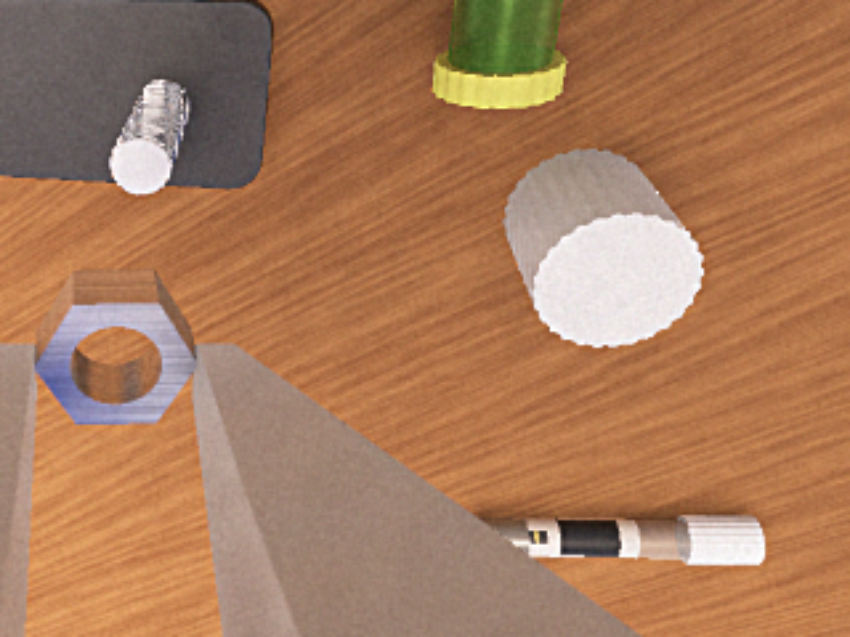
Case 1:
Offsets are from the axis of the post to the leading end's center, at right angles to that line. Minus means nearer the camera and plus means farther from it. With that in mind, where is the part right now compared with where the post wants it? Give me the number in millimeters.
+1 mm
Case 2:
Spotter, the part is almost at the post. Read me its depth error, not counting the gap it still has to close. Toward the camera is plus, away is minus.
-1 mm
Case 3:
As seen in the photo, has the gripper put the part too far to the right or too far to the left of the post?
It has put it too far to the right.
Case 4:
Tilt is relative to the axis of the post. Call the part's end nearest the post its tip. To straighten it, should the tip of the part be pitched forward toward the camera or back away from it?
The tip should be pitched forward toward the camera.
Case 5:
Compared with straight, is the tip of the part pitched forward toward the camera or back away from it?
The tip is pitched back away from the camera.
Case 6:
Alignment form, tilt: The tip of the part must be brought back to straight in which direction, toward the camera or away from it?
The tip must be brought back 5° toward the camera.
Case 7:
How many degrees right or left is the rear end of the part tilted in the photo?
11° right.
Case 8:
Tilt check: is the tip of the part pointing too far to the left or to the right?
left
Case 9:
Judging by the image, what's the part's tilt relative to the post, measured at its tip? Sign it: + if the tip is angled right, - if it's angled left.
-11°
